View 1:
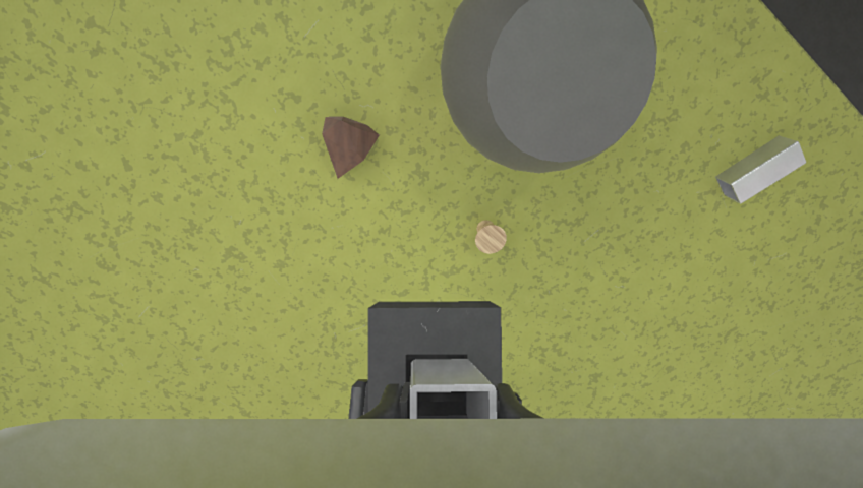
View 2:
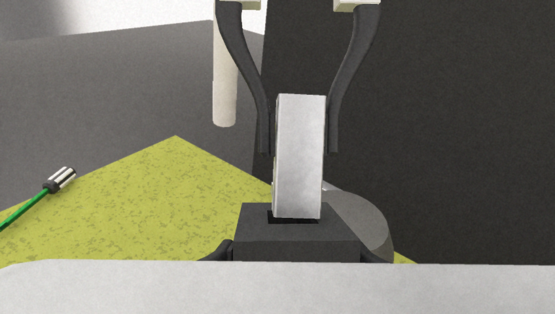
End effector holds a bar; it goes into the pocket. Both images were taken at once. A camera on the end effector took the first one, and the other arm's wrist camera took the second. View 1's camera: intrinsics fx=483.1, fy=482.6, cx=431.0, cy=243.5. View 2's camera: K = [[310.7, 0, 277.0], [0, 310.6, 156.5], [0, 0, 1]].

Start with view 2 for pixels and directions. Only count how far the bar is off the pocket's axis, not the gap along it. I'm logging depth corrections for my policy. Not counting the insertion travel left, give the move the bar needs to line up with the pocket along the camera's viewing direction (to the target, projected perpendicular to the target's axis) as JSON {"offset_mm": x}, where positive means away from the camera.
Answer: {"offset_mm": 0.7}
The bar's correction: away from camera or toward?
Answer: Away from the camera.
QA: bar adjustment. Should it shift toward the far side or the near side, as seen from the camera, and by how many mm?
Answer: Far side, 0.7 mm
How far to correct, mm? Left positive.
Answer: 1.6 mm
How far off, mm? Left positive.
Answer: -1.6 mm
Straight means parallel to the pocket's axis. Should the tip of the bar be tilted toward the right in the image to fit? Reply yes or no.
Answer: yes
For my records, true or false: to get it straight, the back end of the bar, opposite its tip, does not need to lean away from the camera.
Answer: True
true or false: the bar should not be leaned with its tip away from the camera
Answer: false
